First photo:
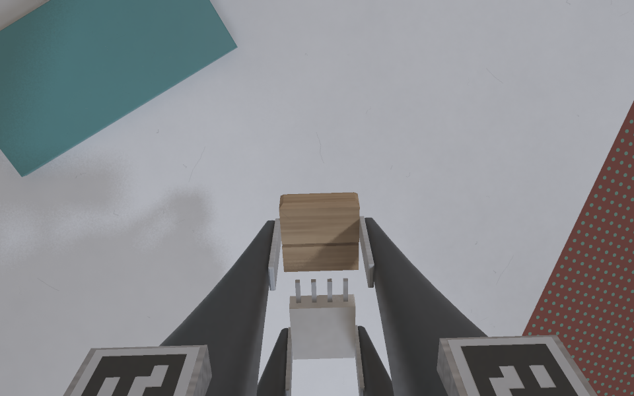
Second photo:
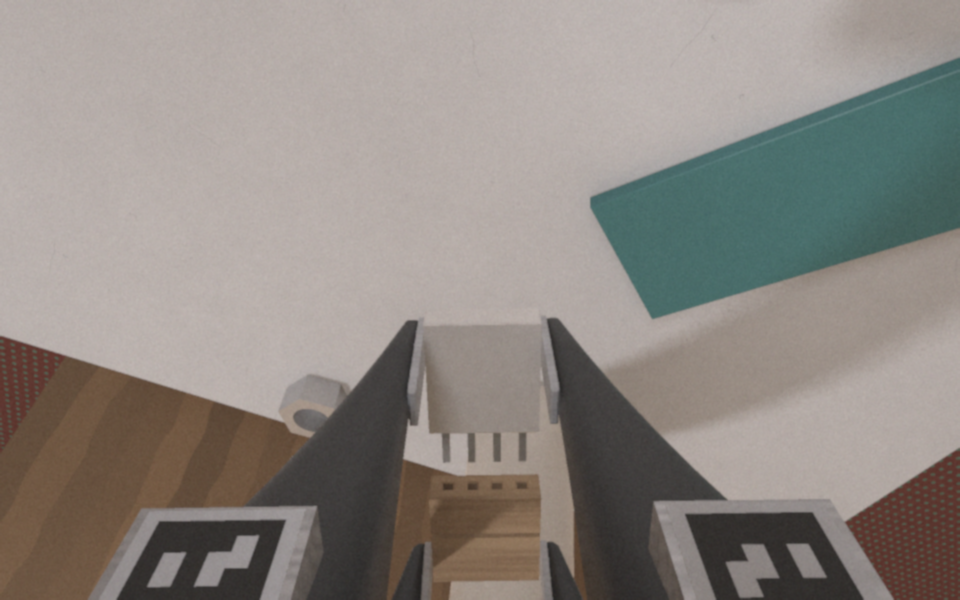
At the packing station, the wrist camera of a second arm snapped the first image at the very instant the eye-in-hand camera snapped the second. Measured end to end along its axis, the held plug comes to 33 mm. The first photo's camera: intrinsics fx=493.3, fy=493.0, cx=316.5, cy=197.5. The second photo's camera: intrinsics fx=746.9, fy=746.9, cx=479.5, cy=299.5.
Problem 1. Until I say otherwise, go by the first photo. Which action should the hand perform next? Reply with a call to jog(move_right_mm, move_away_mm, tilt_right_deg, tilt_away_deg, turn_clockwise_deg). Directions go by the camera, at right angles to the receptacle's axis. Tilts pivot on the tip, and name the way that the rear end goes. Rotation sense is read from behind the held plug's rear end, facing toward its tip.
jog(0.0, 0.0, 0, 0, 0)
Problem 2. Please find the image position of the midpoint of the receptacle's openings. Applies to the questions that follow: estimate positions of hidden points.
[321, 264]
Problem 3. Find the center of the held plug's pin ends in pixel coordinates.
[321, 280]
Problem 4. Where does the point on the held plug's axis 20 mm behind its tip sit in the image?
[322, 326]
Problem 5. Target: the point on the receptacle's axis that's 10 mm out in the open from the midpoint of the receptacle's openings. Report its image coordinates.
[321, 288]
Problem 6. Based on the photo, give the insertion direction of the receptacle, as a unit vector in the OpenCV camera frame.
[-0.03, -0.86, -0.51]
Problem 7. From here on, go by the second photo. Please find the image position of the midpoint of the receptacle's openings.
[484, 485]
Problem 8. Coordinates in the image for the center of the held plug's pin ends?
[484, 459]
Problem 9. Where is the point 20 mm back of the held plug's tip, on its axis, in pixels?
[483, 374]
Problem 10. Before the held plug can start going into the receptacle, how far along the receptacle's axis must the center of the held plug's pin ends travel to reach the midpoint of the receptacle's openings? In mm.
6.5 mm
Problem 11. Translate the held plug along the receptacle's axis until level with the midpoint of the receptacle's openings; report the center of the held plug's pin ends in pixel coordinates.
[484, 485]
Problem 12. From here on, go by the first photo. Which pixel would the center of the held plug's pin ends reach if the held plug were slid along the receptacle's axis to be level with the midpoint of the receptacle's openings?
[321, 264]
